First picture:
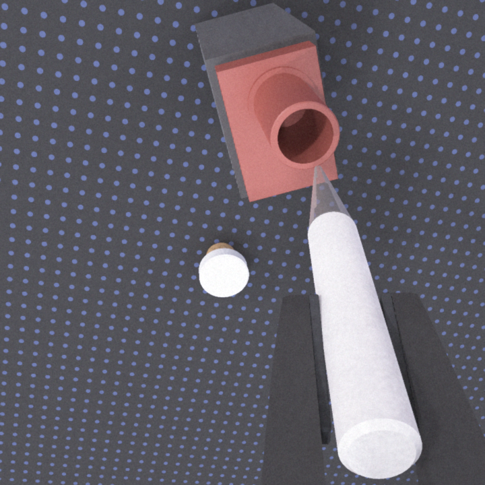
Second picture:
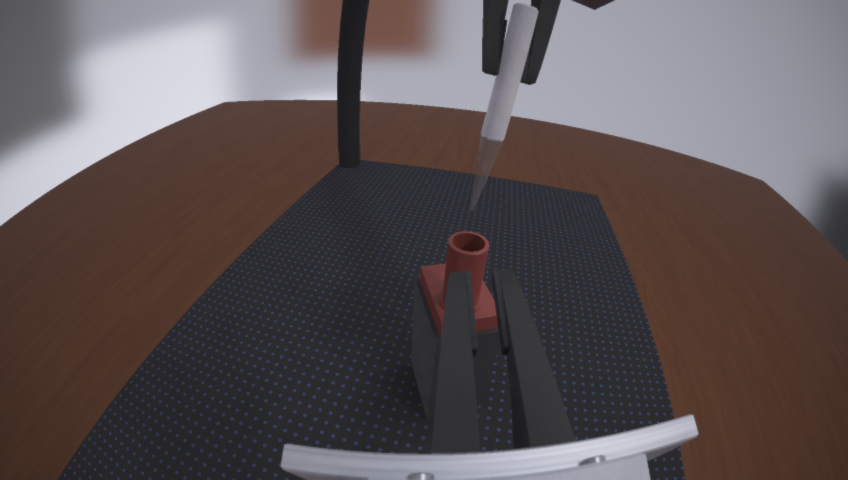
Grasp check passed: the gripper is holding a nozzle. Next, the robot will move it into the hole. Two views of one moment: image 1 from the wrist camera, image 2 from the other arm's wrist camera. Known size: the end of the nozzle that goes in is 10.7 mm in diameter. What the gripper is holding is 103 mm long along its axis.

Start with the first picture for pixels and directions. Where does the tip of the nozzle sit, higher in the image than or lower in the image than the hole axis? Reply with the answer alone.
Lower
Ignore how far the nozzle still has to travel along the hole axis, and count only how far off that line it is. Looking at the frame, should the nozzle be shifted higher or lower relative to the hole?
Higher
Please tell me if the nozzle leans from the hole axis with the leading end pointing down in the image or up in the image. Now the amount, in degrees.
Up, 1 degree
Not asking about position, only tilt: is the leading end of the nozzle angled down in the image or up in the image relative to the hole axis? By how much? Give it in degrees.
Up, 1 degree
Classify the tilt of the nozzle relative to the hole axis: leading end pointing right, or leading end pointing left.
Right
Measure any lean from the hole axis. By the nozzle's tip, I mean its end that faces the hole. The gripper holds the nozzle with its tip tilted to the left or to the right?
The tip is tilted to the right.
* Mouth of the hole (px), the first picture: (305, 136)
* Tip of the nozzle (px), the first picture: (318, 168)
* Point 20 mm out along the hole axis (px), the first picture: (320, 158)
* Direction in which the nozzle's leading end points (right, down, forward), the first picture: [0.03, -0.48, 0.88]
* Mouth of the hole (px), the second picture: (468, 242)
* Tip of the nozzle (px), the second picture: (471, 209)
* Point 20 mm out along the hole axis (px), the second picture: (473, 208)
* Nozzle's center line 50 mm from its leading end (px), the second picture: (498, 116)
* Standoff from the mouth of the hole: 17.1 mm
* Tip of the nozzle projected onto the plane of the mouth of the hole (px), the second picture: (467, 237)
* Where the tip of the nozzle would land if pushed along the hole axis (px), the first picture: (305, 149)
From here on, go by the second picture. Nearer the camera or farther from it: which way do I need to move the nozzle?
Nearer the camera.
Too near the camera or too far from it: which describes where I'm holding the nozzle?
Too far from it.
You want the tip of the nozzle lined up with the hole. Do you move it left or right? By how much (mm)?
Right, 1.0 mm
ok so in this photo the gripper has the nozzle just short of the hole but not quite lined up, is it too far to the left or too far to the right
too far to the left
